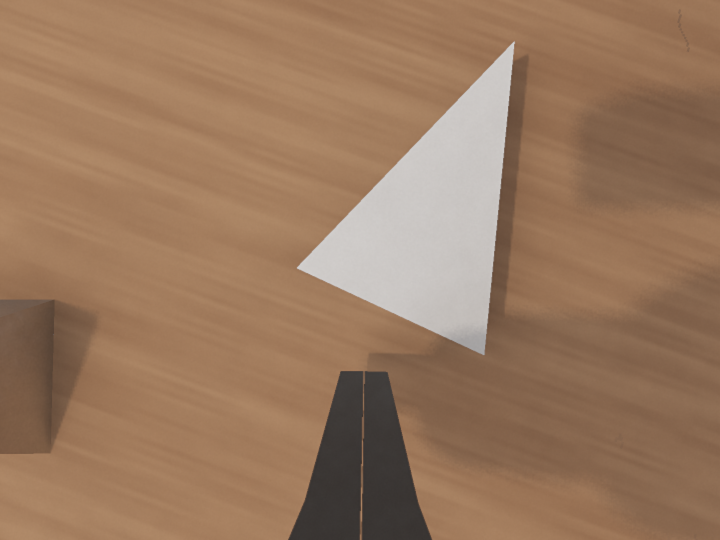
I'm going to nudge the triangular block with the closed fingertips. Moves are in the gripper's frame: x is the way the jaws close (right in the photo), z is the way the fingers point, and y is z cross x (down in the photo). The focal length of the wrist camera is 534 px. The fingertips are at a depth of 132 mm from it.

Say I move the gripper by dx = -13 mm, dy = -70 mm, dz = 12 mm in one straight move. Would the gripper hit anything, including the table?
Yes
